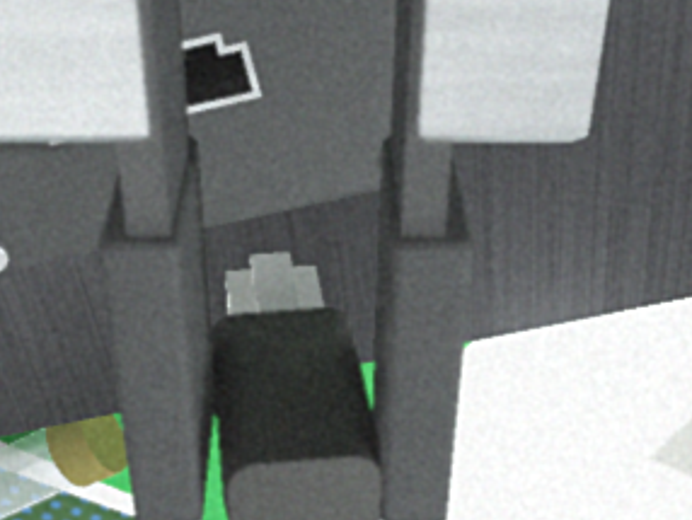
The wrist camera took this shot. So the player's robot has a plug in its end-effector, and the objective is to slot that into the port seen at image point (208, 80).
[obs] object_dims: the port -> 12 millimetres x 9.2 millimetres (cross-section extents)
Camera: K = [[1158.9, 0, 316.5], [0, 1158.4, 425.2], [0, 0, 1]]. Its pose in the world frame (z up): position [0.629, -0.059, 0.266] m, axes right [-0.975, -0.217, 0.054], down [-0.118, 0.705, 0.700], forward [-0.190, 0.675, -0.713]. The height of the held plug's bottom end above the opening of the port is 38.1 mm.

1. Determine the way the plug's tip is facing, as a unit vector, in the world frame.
[0.04, 0.10, -0.99]
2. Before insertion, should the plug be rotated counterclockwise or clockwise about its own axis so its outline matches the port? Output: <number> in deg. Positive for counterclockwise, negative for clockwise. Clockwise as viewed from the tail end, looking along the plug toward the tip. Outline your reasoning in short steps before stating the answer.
Across its tip, its midline runs from [226, 291] to [314, 285]
Matched to the port, that would run from [228, 299] to [313, 277]
So it's rolled about 13° clockwise
So: 13
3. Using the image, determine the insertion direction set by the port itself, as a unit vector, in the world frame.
[0.00, 0.00, -1.00]
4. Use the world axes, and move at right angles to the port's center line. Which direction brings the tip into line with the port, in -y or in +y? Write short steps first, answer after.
Move right ≈ -8.4 mm, along [-0.98, -0.18, 0.00]
Move away from the camera ≈ -9.5 mm, along [-0.18, 0.98, 0.00]
y: -8.4 × -0.18 + -9.5 × 0.98 = -7.8 mm
So: -y
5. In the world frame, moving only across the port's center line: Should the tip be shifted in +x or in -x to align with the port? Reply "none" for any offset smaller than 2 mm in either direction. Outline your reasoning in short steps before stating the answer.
Move right ≈ -8.4 mm, along [-0.98, -0.18, 0.00]
Move away from the camera ≈ -9.5 mm, along [-0.18, 0.98, 0.00]
x: -8.4 × -0.98 + -9.5 × -0.18 = 9.9 mm
So: +x
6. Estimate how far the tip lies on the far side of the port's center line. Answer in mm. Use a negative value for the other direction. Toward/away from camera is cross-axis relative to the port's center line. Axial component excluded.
9.5
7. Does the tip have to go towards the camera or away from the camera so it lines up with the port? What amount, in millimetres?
towards, 9.5 mm
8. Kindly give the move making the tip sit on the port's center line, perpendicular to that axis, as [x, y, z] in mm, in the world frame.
[10.0, -7.9, 0.0]
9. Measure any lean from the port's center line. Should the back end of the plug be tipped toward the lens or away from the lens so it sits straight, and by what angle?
Away from the lens, 5°
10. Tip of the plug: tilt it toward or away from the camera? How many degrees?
Toward, 5°
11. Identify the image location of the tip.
[271, 288]
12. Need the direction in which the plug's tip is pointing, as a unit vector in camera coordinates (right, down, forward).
[-0.12, -0.63, 0.77]
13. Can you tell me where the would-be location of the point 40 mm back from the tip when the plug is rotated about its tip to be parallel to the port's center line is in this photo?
[280, 519]
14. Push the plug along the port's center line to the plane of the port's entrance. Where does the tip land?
[264, 137]
